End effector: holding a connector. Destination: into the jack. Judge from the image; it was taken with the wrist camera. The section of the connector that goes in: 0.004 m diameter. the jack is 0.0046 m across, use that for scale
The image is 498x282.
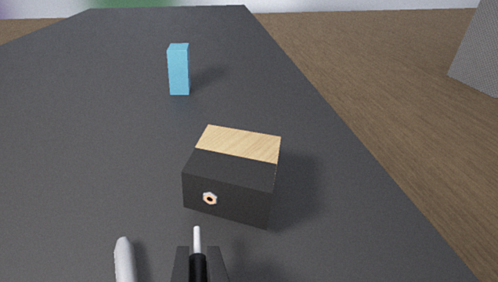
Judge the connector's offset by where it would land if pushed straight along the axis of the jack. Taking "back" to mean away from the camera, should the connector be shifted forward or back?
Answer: back

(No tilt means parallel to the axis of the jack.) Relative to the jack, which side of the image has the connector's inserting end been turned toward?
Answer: Left

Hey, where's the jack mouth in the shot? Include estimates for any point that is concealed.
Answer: [209, 199]

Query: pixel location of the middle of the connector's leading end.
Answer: [197, 227]

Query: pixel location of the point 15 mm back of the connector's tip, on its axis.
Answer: [197, 252]

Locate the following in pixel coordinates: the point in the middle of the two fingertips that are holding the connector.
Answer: [197, 267]

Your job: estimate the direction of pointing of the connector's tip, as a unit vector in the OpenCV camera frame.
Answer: [-0.01, -0.50, 0.86]

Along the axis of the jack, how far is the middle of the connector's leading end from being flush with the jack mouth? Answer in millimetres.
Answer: 24.6 mm

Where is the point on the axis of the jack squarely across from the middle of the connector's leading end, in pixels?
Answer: [197, 230]

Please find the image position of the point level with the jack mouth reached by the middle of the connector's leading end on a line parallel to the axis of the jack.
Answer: [209, 196]

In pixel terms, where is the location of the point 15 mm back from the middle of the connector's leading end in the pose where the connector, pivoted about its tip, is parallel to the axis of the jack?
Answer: [187, 250]
